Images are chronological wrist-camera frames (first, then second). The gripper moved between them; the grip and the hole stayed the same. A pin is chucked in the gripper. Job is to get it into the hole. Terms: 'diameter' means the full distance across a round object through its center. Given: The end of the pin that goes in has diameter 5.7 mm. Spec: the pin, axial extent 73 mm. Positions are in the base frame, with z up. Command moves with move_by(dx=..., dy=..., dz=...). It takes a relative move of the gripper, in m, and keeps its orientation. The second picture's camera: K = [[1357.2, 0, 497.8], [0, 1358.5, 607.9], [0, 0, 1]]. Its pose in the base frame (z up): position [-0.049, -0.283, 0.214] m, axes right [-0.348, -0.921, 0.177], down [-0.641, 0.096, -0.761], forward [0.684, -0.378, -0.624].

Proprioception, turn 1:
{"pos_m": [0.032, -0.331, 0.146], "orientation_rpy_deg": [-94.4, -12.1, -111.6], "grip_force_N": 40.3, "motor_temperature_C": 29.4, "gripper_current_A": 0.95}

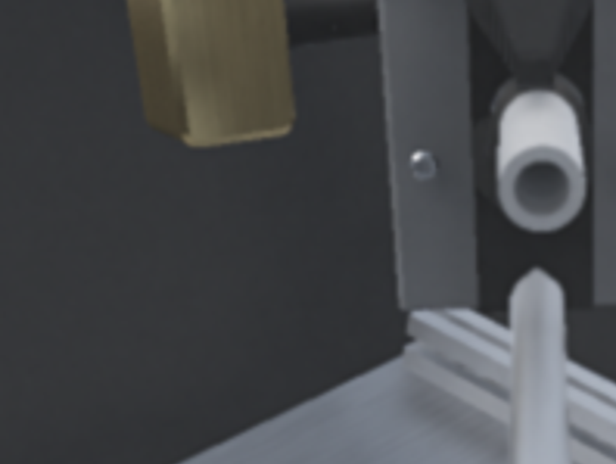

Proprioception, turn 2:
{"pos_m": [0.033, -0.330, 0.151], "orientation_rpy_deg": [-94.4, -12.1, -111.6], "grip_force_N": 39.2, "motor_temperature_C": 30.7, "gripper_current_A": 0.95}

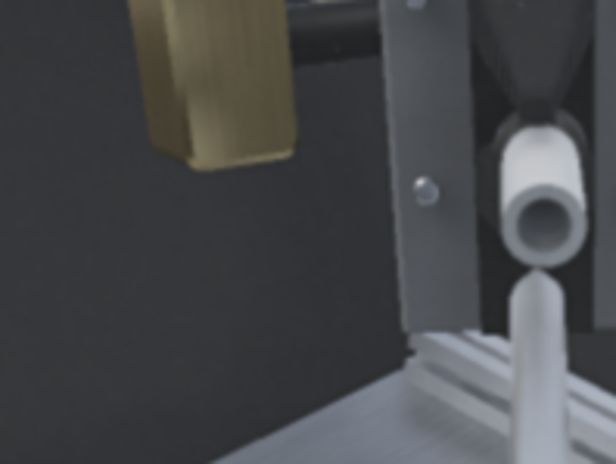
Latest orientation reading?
[-94.4, -12.1, -111.6]
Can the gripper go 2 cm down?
move_by(dx=0.000, dy=0.000, dz=-0.020)
